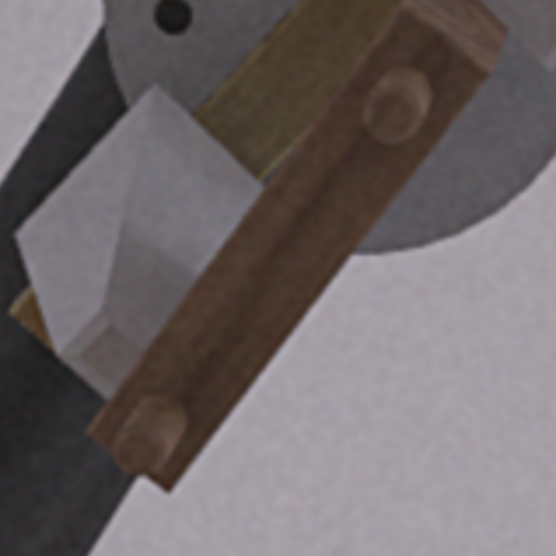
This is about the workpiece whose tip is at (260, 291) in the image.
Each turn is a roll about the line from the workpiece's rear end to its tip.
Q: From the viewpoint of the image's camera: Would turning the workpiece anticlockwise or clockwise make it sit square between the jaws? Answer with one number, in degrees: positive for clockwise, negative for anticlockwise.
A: 8

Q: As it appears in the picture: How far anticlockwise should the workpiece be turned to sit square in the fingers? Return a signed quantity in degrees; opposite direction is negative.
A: -8

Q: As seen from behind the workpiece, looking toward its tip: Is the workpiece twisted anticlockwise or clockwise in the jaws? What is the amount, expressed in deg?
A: Clockwise, 8°

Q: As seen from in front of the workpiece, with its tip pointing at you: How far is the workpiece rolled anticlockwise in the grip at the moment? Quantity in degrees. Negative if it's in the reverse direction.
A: 8
